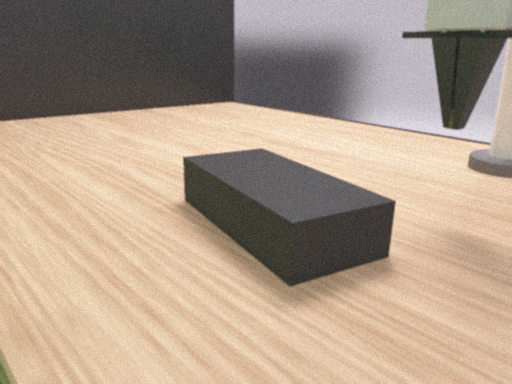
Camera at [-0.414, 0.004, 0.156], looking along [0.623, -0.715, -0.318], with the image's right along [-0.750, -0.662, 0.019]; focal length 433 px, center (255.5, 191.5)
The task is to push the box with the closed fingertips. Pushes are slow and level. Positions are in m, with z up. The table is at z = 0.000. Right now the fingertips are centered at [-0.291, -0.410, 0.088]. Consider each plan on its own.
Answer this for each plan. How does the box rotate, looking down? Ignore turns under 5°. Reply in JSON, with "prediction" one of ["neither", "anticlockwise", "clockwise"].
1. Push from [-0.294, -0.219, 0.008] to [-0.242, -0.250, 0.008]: {"prediction": "neither"}
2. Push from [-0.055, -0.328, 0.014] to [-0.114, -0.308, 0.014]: {"prediction": "neither"}
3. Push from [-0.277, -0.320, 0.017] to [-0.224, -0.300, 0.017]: {"prediction": "clockwise"}
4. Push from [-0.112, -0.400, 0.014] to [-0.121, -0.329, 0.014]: {"prediction": "anticlockwise"}
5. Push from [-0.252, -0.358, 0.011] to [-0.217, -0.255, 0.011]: {"prediction": "clockwise"}
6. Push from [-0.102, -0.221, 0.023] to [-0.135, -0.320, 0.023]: {"prediction": "clockwise"}
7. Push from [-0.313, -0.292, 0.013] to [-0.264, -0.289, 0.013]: {"prediction": "neither"}
